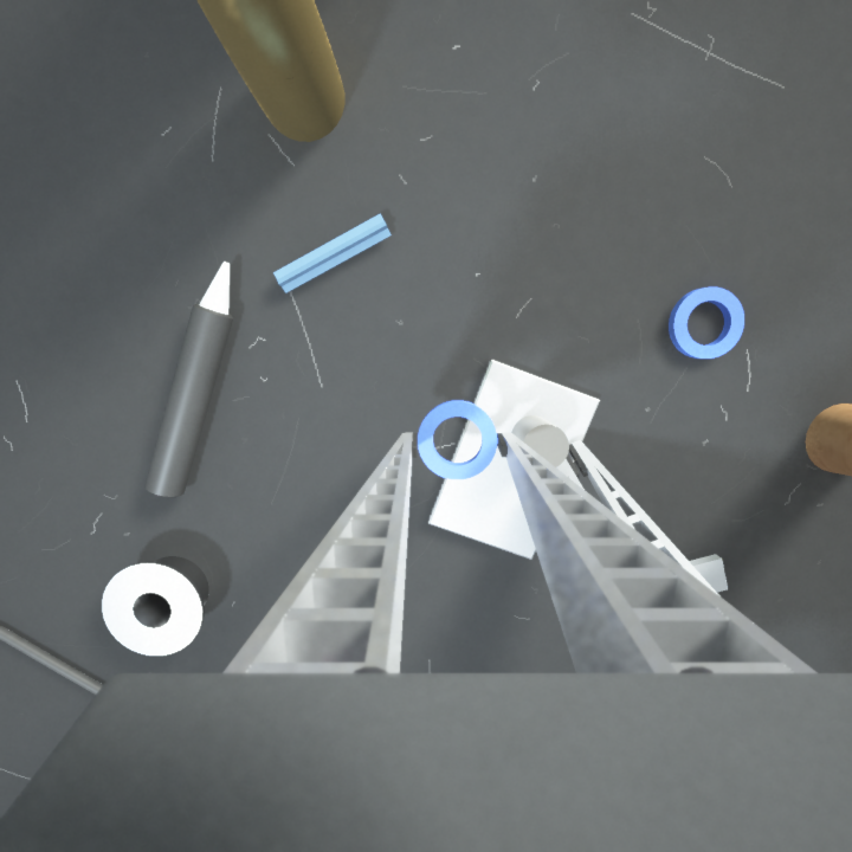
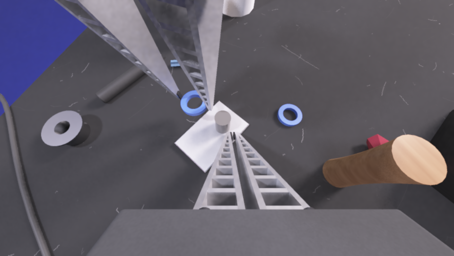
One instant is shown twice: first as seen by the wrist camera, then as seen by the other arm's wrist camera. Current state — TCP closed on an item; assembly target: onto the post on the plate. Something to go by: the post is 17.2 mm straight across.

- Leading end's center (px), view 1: (457, 438)
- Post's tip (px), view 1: (545, 447)
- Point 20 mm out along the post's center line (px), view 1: (560, 460)
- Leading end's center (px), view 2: (195, 104)
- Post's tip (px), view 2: (222, 117)
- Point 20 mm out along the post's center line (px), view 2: (222, 108)
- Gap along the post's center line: 1.1 mm
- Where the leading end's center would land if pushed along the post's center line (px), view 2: (195, 104)
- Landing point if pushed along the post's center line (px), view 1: (457, 438)
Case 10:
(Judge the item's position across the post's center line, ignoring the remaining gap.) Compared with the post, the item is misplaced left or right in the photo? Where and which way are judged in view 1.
Left
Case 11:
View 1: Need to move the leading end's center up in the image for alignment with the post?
No
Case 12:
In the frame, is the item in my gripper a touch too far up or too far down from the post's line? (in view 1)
up
